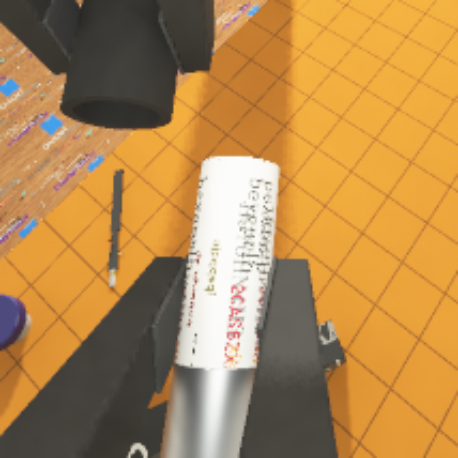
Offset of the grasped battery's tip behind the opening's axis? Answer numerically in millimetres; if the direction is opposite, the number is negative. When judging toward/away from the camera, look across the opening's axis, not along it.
-10.7

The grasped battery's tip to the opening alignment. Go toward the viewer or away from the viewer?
away

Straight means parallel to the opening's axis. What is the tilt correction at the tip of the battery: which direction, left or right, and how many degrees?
Left, 3°
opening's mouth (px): (117, 114)
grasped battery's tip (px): (241, 165)
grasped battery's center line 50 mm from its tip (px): (213, 417)
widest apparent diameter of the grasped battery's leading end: 77 px
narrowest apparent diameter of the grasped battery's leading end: 18 px
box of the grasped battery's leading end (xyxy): [202, 155, 279, 173]
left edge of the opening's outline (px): (73, 111)
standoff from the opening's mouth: 13.6 mm
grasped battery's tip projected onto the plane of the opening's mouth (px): (244, 110)
